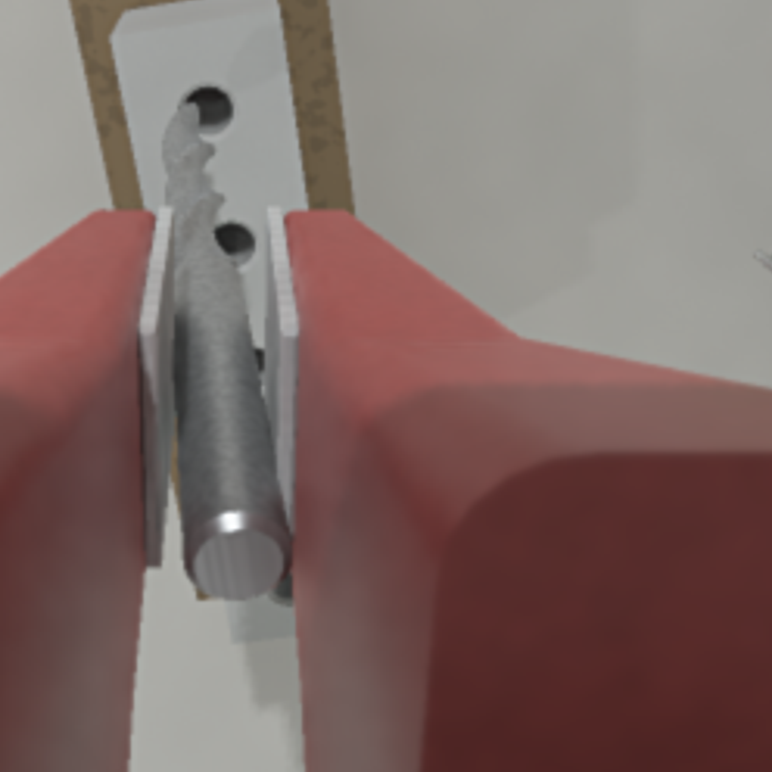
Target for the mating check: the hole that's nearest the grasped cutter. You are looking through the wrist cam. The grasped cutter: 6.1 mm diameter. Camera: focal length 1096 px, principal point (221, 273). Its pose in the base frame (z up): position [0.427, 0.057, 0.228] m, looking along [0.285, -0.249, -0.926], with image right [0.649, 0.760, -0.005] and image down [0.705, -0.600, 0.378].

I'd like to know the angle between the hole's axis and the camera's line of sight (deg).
13.9°
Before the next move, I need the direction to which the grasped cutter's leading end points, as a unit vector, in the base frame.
[-0.09, -0.02, -1.00]
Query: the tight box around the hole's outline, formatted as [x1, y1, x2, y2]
[183, 87, 233, 137]
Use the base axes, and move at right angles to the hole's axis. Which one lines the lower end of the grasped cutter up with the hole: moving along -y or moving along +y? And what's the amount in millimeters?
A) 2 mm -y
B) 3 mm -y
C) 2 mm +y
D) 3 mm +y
C
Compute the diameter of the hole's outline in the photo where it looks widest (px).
51 px
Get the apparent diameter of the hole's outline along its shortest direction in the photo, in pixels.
49 px
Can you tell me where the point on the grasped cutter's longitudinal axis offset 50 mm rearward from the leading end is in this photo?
(209, 323)
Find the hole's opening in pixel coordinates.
(208, 112)
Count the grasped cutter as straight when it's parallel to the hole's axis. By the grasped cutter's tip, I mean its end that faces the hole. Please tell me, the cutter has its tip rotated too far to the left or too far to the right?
Too far to the left.
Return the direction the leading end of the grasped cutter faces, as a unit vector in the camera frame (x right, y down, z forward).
[-0.07, -0.43, 0.90]
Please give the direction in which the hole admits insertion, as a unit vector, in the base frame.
[0.00, 0.00, -1.00]
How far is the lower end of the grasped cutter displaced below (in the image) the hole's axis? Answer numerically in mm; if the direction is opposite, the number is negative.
0
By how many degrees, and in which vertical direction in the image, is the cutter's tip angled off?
3.0° up
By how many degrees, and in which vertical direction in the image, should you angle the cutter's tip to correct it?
3.0° down
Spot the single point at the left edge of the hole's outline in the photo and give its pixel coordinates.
(182, 112)
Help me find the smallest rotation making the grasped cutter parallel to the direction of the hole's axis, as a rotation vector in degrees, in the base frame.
[1, -5, 0]
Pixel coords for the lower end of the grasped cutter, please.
(186, 126)
